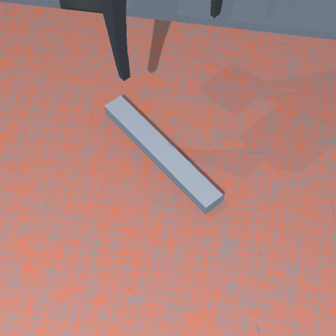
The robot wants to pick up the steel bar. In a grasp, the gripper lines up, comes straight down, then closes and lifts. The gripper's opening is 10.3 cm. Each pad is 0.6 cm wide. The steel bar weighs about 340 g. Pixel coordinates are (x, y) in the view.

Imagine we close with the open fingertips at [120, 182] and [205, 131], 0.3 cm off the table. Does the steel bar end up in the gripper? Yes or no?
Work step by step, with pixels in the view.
Way in: clear.
The fingers overlap it by 1.0 cm from their tips.
Width at the pads: 2.1 cm
Once gripped, the pads press on it head-on.
Weight: about 340 g
Center of mass: [160, 151], 0.4 cm horizontally from the middle of where it's gripped
The pads can hold that.
Answer: Yes
